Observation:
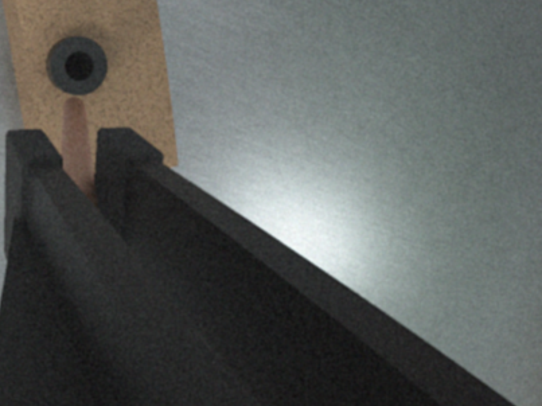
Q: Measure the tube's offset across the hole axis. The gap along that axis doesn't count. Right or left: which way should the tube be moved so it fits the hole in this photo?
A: right
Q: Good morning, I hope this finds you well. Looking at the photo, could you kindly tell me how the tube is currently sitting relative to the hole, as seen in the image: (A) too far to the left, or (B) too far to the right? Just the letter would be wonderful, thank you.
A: A
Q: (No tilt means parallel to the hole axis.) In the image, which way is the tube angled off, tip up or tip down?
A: Tip up
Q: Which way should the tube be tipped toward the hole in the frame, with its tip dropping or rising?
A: dropping
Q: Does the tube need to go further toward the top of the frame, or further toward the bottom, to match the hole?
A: Further toward the top
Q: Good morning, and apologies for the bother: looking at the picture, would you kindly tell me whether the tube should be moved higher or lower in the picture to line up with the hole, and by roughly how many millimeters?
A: Higher, by 12.2 mm
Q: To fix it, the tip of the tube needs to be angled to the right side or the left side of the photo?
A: It needs to be angled to the left side.
